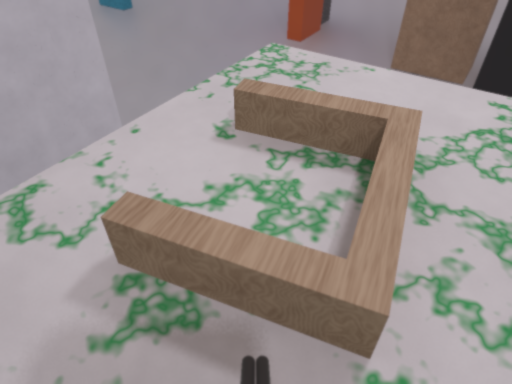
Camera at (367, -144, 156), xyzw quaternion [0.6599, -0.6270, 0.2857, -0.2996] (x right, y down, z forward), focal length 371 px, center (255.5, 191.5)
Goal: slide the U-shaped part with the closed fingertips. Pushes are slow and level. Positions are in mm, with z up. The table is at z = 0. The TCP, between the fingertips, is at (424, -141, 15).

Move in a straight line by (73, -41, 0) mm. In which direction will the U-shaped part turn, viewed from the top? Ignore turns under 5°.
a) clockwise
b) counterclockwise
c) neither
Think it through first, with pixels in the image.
The push goes from (255, 380) to (343, 235).
In the image, it goes mostly up.
The center of mass is at (317, 185).
The push's line passes right of the center of mass.
Pushing up, right of the center of mass, turns it counterclockwise.
Answer: b
